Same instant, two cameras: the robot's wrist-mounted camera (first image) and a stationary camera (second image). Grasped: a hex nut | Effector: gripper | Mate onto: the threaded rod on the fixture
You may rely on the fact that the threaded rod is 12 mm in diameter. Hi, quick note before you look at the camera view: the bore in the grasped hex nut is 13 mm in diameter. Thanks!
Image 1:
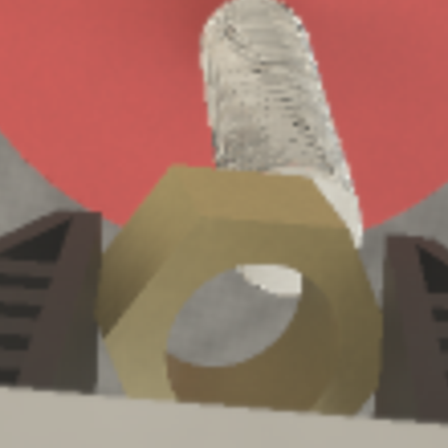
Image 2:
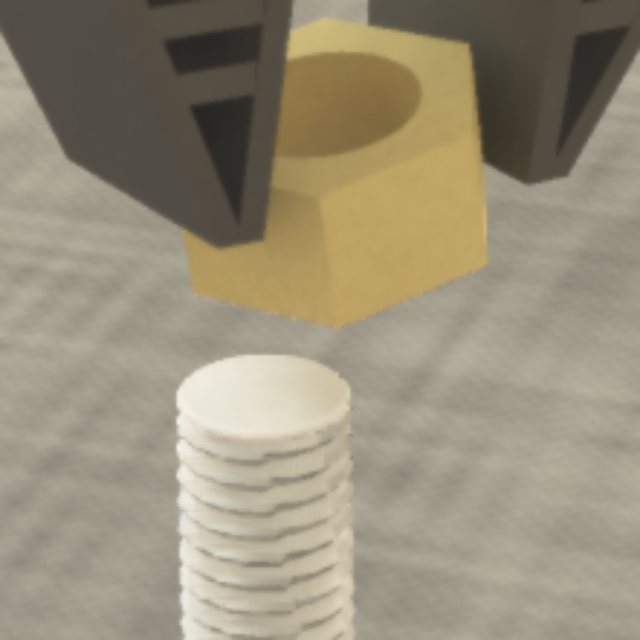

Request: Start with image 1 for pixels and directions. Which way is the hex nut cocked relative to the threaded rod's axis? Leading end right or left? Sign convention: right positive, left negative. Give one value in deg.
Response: -11
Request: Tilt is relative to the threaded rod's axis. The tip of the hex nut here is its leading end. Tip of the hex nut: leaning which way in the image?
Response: Left
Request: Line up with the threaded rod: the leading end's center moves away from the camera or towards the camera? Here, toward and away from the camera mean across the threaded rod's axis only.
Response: away
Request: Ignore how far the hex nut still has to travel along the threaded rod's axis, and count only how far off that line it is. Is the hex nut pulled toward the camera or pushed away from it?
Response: pulled
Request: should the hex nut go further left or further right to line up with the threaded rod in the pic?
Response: further right
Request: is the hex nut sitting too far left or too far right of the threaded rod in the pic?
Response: too far left
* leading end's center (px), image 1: (220,287)
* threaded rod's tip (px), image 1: (293,233)
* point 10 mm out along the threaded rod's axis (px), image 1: (305,292)
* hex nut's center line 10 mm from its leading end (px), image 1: (253,348)
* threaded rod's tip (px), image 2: (263,390)
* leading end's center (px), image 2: (341,236)
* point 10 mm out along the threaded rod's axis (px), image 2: (261,253)
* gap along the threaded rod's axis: 9 mm
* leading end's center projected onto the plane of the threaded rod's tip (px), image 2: (342,363)
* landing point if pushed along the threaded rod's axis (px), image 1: (215,232)
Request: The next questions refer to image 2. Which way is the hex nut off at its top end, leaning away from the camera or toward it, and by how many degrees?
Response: Toward the camera, 8°
